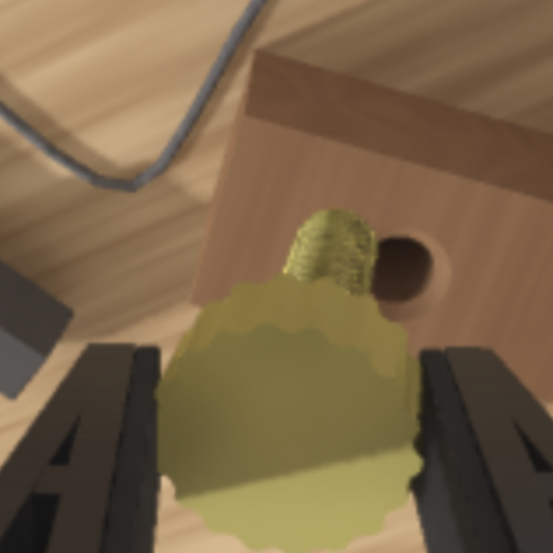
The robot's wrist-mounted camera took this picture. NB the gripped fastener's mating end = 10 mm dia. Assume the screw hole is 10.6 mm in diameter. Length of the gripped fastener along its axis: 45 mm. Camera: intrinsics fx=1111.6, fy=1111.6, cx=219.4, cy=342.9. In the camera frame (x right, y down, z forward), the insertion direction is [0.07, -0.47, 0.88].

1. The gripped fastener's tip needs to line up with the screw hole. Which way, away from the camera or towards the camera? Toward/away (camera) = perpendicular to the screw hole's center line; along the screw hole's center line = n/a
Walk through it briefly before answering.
Tip at (336, 244), screw hole at (398, 275)
Gap along the axis ≈ 19.2 mm
Pushed straight in, it lands at (332, 189)
Its miss has a component of 94.7 px towards the camera
Scale that way ≈ 6.64 px/mm
Offset = 94.7 / 6.64 = 14.3 mm
=> away

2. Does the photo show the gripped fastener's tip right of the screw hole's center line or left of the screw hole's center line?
left

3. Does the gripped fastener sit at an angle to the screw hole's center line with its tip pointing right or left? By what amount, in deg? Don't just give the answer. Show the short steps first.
Tip at (336, 244)
30 mm back along its center line: (304, 363)
If it were straight, that would be at (344, 366)
The difference has a component of 39.3 px left
At about 10.22 px/mm, that's 39.3 / 10.22 = 3.8 mm
Its back end leans asin(3.8 / 30) = 7° that way, so its tip points right
=> 7° right
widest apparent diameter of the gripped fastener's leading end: 79 px
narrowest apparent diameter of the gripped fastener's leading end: 72 px
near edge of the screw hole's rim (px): (394, 241)
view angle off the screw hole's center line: 25°
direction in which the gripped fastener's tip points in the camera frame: [0.20, -0.47, 0.86]
